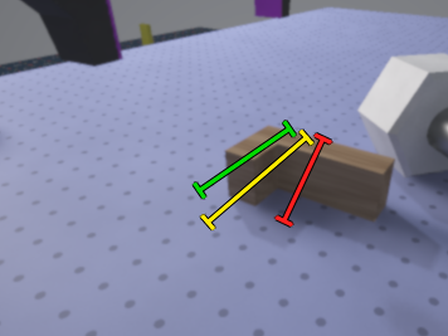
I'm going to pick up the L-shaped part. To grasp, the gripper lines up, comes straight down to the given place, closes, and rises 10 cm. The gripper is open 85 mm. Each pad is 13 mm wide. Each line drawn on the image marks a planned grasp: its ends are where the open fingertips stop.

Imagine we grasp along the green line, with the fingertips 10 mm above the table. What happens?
A finger catches its edge, and pushes it aside.
